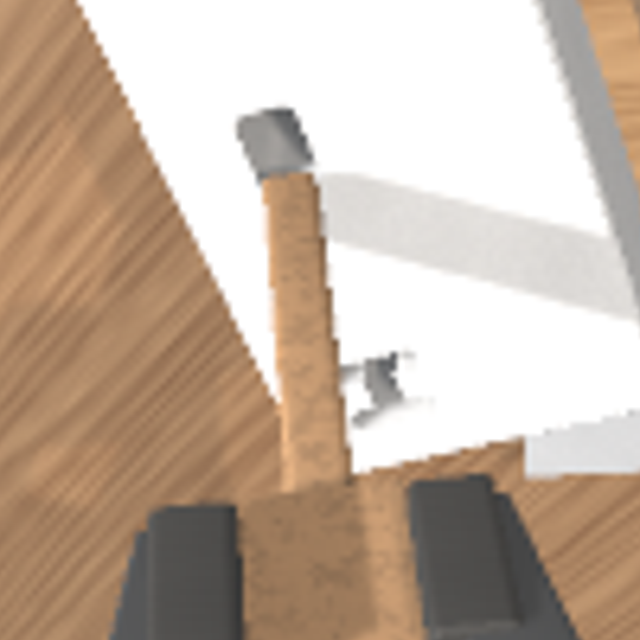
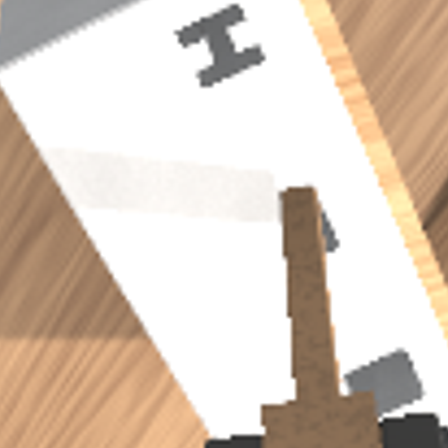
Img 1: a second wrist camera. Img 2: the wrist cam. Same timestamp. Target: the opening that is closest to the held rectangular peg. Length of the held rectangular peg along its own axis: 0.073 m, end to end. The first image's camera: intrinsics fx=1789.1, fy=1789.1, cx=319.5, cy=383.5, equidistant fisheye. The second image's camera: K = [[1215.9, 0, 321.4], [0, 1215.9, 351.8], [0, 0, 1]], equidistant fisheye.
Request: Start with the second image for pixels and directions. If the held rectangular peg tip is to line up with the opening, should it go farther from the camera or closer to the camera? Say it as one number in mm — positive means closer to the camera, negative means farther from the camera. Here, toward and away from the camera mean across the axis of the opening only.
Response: -5.6
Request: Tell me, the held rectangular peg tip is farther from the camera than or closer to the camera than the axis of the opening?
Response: Closer
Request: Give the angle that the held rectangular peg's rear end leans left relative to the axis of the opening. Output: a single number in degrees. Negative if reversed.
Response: +8
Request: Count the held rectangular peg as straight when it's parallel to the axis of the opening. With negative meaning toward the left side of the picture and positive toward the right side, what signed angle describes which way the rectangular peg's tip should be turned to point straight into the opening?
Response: -8°
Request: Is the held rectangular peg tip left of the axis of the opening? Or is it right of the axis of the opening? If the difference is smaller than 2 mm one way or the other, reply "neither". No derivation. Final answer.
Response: neither
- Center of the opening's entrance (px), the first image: [277, 151]
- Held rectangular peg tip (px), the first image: [293, 212]
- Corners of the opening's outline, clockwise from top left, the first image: [227, 119], [291, 101], [326, 182], [264, 199]
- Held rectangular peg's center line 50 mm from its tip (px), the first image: [326, 539]
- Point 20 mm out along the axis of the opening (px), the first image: [259, 266]
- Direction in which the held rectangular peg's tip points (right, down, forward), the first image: [-0.06, -0.61, 0.79]
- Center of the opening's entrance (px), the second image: [310, 231]
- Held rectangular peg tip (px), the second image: [300, 212]
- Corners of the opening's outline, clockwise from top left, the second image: [276, 214], [318, 195], [342, 248], [302, 266]
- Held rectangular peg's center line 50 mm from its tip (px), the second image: [322, 433]
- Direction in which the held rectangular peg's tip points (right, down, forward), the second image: [-0.06, -0.61, 0.79]
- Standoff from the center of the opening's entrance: 3.3 mm
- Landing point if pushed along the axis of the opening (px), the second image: [297, 202]
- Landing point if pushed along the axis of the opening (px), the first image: [295, 194]
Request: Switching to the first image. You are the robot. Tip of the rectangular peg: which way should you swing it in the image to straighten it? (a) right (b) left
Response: a
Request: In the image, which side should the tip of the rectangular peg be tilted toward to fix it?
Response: Right
